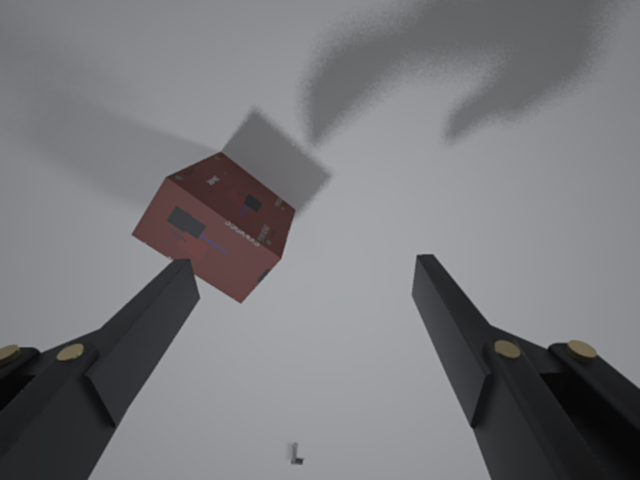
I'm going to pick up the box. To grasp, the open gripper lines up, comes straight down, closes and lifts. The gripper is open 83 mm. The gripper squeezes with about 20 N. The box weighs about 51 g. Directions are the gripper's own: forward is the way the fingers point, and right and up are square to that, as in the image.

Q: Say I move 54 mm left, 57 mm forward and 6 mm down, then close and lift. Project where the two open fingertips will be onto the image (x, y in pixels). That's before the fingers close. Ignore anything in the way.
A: [147, 234] and [289, 231]

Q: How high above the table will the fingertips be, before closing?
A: 60 mm

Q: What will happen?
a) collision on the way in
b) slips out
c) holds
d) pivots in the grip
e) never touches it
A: c
